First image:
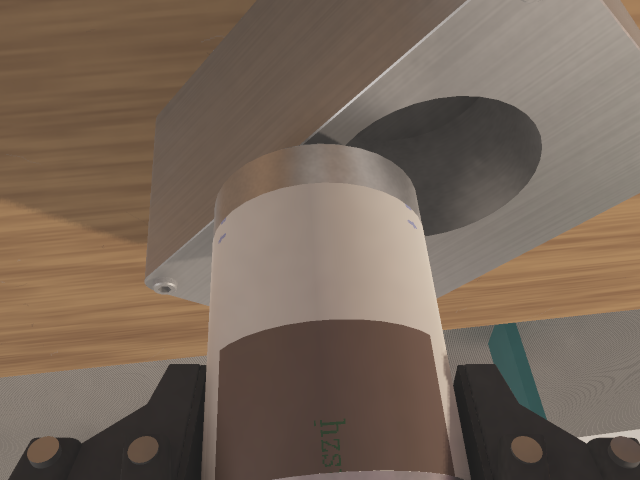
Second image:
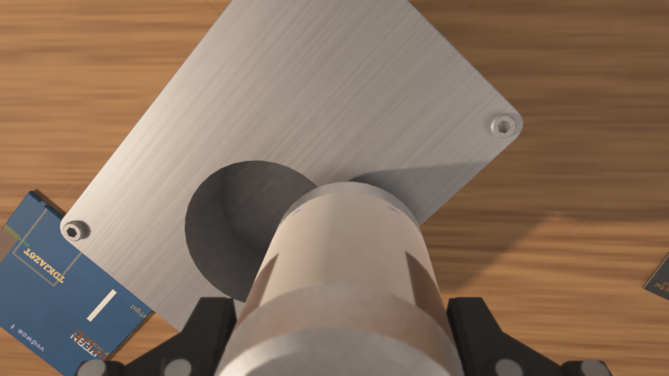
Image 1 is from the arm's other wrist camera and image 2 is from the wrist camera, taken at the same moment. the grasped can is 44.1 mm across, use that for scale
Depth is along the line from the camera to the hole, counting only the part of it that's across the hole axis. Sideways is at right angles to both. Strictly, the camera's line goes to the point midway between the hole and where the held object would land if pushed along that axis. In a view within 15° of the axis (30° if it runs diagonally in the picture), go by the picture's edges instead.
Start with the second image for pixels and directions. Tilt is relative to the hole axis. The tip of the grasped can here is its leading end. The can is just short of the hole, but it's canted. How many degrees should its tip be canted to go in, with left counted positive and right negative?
-2.4°

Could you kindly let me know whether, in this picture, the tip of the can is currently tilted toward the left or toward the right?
The tip is tilted toward the left.

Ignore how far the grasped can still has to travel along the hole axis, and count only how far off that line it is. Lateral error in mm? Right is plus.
26.3 mm

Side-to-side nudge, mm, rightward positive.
-26.3 mm
